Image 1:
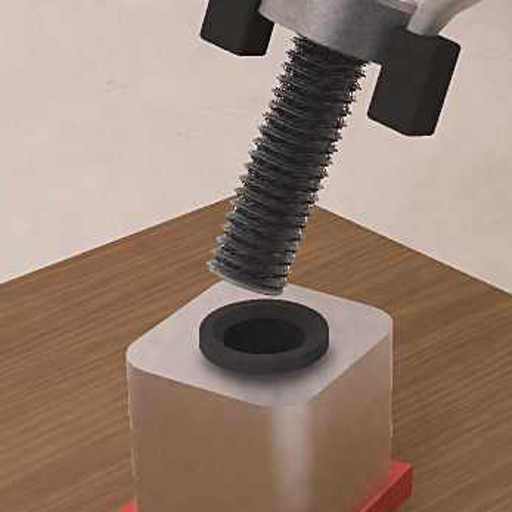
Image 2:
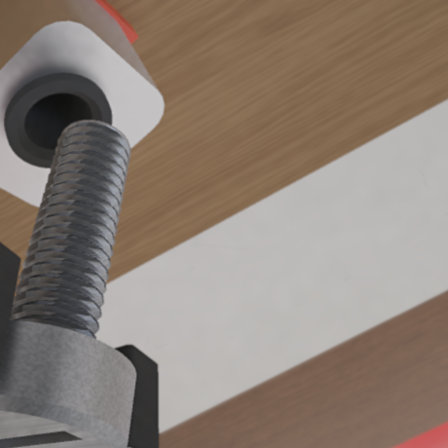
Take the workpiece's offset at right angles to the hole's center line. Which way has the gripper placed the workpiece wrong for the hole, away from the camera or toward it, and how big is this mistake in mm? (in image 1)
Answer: Toward the camera, 6 mm.
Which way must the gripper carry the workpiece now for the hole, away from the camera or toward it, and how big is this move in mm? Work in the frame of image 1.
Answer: Away from the camera, 6 mm.
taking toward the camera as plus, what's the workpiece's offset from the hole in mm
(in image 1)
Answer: +6 mm
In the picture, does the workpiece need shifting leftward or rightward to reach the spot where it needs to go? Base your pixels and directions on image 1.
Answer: It needs shifting rightward.
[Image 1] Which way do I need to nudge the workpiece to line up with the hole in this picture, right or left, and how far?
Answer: Right, 4 mm
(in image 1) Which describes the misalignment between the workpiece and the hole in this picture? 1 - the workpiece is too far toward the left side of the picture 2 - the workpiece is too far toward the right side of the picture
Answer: 1
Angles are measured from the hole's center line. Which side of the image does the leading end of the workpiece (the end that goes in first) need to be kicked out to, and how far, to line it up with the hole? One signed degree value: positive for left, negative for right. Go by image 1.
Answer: -21.2°
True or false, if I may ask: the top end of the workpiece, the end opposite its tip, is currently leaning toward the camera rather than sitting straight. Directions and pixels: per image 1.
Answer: False
